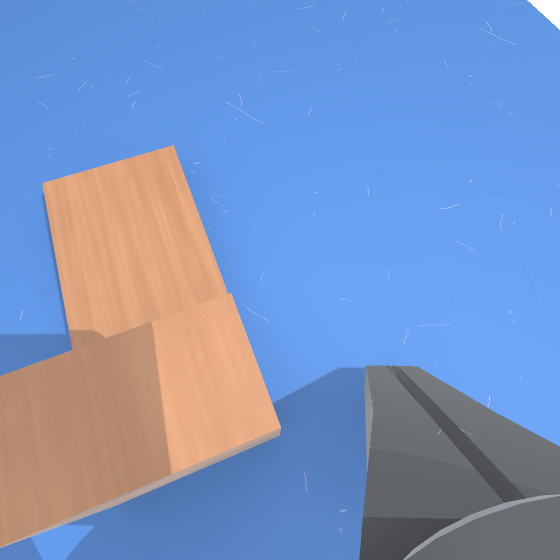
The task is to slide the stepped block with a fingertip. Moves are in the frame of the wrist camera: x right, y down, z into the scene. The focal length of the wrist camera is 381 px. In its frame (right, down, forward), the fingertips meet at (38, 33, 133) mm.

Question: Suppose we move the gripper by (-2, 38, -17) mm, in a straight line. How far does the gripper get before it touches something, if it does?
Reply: All the way

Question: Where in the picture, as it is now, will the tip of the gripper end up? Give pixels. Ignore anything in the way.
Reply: (400, 513)
